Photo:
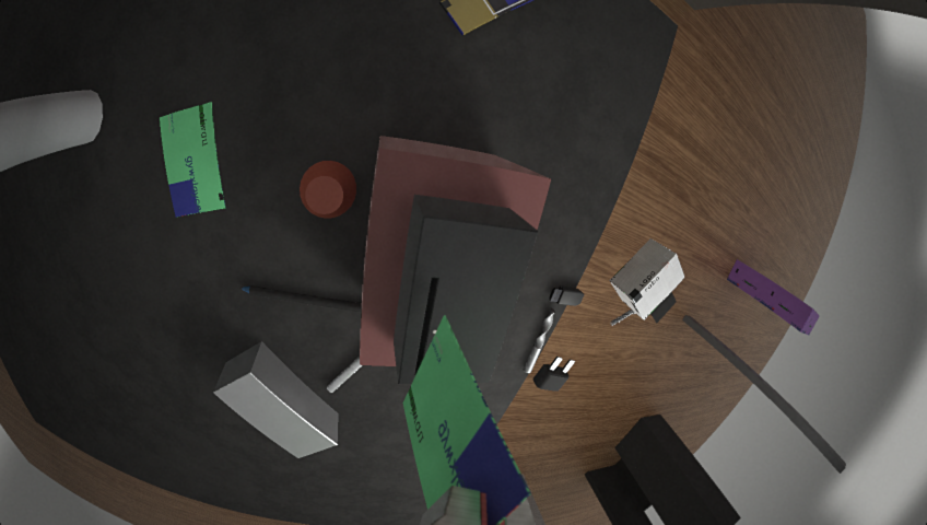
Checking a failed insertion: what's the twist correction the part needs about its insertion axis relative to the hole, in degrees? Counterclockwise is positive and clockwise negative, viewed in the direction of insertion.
13.7°

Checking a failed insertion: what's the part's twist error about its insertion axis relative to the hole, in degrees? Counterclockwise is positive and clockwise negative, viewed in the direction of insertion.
-13.7°

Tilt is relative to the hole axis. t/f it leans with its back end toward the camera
true

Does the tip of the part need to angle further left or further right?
Further right

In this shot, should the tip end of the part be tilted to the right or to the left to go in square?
It should be tilted to the right.

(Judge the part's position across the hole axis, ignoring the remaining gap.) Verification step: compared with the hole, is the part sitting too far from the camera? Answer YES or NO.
YES

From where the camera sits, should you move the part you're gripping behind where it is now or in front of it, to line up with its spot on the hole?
In front

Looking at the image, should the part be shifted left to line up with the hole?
No

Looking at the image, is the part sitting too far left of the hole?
Yes

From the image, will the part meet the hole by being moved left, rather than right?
No
